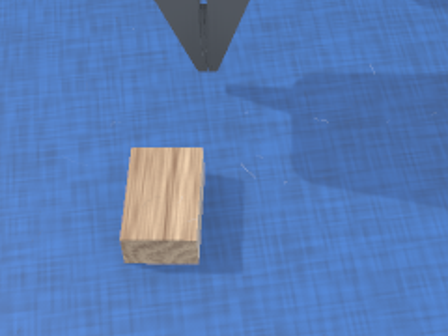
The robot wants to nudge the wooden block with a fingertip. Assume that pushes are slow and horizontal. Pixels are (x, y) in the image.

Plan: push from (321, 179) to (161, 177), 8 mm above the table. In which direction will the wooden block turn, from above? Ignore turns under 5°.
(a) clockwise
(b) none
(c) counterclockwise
c
